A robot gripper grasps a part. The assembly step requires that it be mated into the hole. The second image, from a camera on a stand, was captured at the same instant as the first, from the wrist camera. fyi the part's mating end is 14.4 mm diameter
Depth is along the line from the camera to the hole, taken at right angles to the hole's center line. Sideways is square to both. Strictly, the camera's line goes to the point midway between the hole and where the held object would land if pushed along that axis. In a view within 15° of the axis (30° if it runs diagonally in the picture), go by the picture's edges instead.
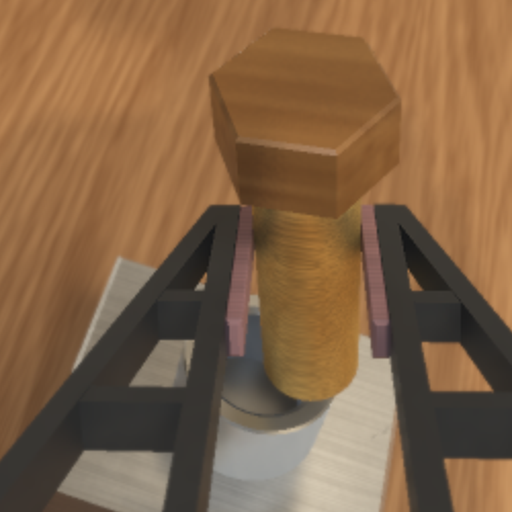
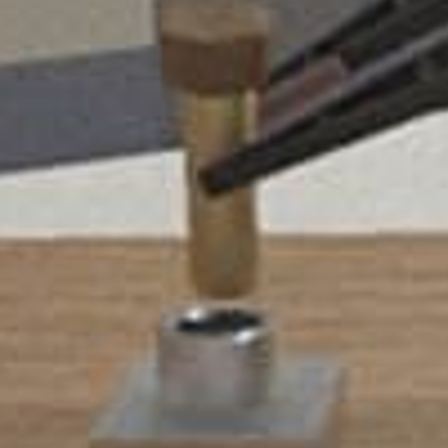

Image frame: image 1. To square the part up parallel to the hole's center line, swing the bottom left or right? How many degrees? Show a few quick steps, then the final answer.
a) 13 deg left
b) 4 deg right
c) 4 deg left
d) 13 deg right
Bottom at [310, 358]
50 mm back along its center line: [304, 127]
If it were straight, that would be at [397, 136]
The difference has a component of 90.7 px left
At about 8.23 px/mm, that's 90.7 / 8.23 = 11.0 mm
Its tail end leans asin(11.0 / 50) = 13° that way, so its bottom points right
=> a
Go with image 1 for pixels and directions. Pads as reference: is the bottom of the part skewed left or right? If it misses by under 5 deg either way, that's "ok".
ok
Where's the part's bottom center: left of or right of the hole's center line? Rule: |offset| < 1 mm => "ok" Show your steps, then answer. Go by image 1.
Bottom at [310, 358], hole at [261, 359]
Gap along the axis ≈ 5.9 mm
Pushed straight in, it lands at [302, 379]
Its miss has a component of 45.2 px right
Scale that way ≈ 6.54 px/mm
Offset = 45.2 / 6.54 = 6.9 mm
=> Right
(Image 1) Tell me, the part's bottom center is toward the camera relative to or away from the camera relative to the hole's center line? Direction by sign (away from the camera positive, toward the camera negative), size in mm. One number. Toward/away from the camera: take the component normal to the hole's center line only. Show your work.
Image 1: bottom at [310, 358], hole at [261, 359]
Image 2: bottom at [225, 284], hole at [216, 321]
Let g be the gap along the axis, d the offset away from image 1's camera, and s the offset to the right in image 1
s ≈ 6.9 mm
In image 1 it looks 2.7 mm out along the axis: 0.56 g + 0.83 d - 0.03 s = 2.7
In image 2 it looks 7.5 mm out along the axis: 0.96 g + 0.06 d + 0.25 s = 7.5
Solving: g = 6.1 mm, d = -0.6 mm
=> -0.6
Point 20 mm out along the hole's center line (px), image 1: [287, 284]
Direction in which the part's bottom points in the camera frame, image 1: [0.09, 0.76, 0.65]
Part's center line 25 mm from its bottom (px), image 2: [220, 171]
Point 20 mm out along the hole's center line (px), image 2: [212, 224]
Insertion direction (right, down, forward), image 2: [0.05, 0.96, 0.29]
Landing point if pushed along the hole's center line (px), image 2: [226, 312]
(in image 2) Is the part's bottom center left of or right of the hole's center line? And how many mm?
2.1 mm right
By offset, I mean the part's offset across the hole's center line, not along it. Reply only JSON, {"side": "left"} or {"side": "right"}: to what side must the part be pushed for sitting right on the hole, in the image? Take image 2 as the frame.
{"side": "left"}
